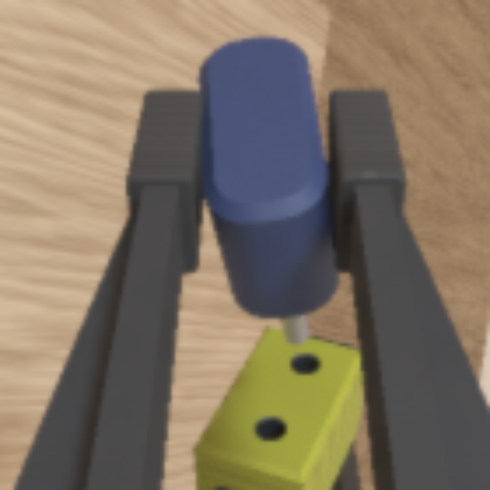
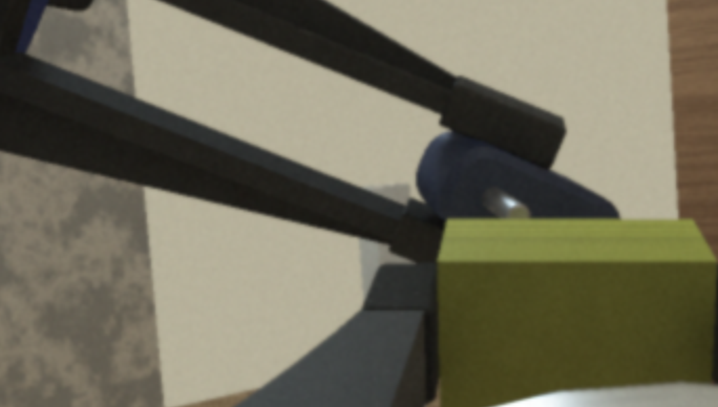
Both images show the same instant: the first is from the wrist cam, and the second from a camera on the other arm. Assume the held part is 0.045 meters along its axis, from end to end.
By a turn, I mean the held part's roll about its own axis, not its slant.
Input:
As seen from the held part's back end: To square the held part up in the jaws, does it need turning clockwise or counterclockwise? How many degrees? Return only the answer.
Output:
Clockwise, 4.4°
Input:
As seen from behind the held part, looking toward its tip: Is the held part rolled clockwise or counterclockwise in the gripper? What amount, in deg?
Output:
Counterclockwise, 4.4°
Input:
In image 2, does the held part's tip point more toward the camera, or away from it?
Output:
Toward
